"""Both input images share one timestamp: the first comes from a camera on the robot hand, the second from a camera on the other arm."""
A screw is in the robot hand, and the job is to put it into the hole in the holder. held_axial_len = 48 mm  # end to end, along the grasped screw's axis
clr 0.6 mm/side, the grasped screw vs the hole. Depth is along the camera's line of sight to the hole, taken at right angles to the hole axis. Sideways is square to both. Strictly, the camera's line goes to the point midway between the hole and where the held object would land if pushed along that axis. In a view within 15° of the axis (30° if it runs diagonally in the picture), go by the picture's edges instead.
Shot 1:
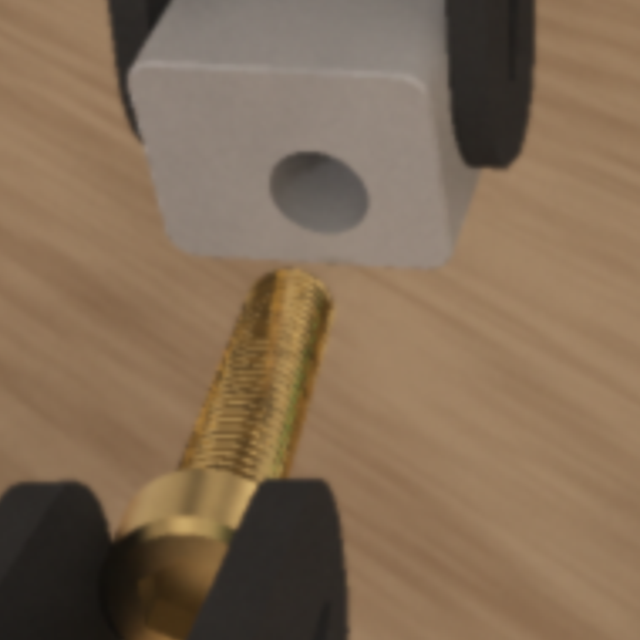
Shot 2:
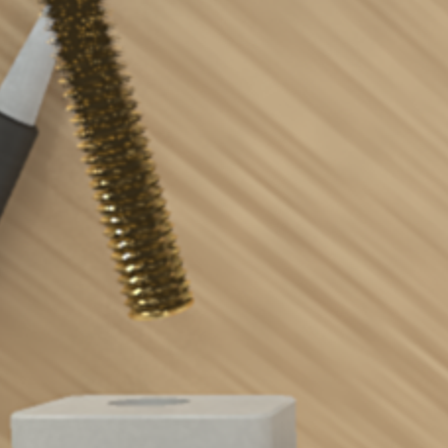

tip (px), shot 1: [290, 307]
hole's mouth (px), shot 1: [318, 193]
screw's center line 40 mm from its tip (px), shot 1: [211, 539]
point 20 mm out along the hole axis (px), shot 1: [254, 338]
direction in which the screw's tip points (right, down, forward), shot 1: [-0.03, -0.46, 0.89]
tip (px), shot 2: [162, 310]
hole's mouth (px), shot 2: [149, 402]
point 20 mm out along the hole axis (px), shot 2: [142, 222]
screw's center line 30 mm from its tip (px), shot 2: [84, 41]
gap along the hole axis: 10.2 mm
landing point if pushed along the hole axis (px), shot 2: [165, 397]
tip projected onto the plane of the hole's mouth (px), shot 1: [321, 236]
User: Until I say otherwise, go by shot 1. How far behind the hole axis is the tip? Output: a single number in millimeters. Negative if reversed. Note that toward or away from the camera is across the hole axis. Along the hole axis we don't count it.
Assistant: 4.6
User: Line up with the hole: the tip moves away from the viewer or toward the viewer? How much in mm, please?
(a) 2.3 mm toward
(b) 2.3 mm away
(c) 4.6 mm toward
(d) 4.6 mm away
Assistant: c
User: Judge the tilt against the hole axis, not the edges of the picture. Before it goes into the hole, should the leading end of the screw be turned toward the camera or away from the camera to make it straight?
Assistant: toward
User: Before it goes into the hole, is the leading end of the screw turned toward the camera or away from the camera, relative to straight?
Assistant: away
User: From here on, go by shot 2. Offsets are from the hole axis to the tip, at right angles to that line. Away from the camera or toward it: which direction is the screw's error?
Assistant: Away from the camera.
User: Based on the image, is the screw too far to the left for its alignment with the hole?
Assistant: No
